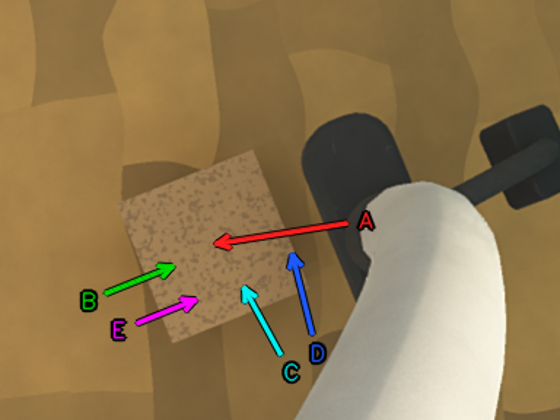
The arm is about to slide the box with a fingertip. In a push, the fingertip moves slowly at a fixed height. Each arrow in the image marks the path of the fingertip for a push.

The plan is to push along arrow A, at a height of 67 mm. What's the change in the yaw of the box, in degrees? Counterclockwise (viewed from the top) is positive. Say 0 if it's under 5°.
0
